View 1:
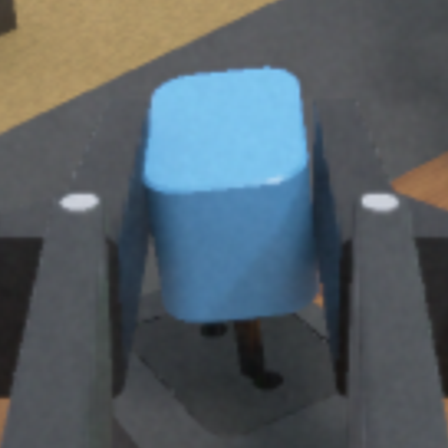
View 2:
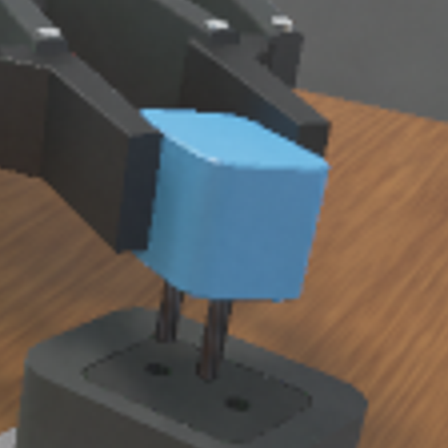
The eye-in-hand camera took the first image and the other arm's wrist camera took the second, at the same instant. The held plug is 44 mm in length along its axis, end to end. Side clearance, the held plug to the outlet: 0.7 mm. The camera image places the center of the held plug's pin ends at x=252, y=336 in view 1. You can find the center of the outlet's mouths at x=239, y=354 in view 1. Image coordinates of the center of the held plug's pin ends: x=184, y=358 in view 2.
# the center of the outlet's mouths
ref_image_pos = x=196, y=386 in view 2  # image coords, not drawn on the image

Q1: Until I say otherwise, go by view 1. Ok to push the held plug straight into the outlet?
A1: Not yet. Tilt the held plug's top 4° to the right and 4° further from the camera, pivoting on its lower end. Roll it 31° anticlockwise, as seen from its top. Shift the held plug 2.5 mm to the left and 2.3 mm further from the camera. Then guide it straight in.
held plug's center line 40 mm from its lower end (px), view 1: x=226, y=142
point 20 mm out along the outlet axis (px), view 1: x=234, y=259
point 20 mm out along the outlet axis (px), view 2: x=213, y=292
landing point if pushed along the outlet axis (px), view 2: x=180, y=382
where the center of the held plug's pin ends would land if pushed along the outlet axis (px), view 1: x=253, y=360

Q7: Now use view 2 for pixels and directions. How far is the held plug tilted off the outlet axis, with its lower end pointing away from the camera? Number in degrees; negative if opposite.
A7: -5

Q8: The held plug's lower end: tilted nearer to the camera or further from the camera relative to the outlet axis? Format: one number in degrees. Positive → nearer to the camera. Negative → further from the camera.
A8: 5
